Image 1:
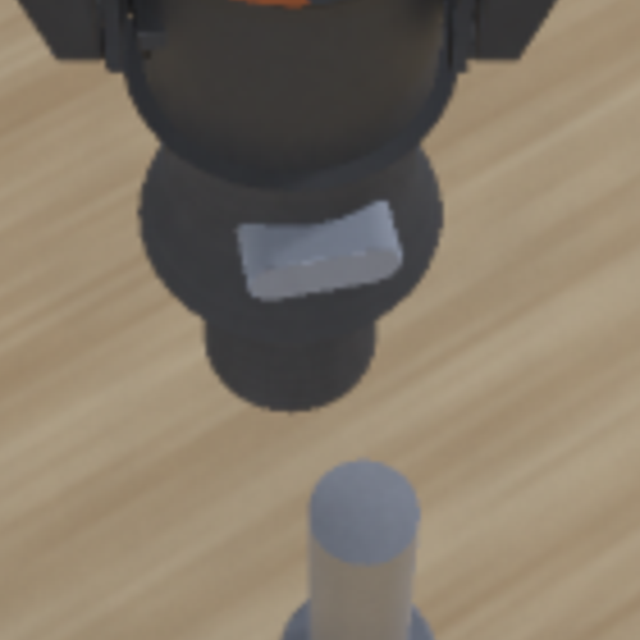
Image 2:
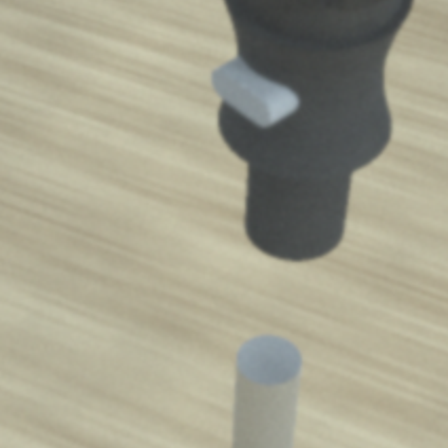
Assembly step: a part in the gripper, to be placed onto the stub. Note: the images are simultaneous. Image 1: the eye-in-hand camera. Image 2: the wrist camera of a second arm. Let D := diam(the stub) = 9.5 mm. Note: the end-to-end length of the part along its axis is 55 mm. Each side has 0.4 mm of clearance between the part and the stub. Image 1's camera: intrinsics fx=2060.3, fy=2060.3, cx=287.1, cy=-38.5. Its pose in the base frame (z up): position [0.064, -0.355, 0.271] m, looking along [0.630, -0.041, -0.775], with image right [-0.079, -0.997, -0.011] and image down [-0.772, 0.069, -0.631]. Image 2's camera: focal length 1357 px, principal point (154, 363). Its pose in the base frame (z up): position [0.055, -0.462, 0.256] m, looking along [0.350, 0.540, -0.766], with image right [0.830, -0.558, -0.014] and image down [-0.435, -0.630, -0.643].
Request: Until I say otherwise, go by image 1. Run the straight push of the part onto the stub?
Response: No. Shift the part 6 mm right and 7 mm toward the camera. Then guide it straight on.

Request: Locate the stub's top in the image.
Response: (364, 511)

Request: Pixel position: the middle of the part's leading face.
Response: (290, 335)

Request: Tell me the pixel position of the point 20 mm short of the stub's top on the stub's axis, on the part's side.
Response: (368, 401)

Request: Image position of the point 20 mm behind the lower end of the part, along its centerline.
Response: (290, 199)

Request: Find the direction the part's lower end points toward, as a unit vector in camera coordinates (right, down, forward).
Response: [0.00, 0.63, 0.78]

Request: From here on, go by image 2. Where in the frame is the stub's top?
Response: (269, 359)

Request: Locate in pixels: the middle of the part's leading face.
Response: (294, 226)

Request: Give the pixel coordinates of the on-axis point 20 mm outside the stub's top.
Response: (276, 262)

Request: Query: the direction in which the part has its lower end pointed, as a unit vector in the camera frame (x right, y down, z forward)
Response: [0.01, 0.64, 0.77]

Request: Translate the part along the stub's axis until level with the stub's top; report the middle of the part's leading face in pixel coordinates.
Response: (286, 315)

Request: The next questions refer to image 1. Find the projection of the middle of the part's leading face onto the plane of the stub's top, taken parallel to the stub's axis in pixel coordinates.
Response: (292, 438)

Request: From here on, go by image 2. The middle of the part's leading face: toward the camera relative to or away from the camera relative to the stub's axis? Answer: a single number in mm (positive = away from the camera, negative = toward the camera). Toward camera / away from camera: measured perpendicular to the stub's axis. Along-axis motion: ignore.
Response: +9

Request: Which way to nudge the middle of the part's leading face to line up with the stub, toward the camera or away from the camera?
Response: Toward
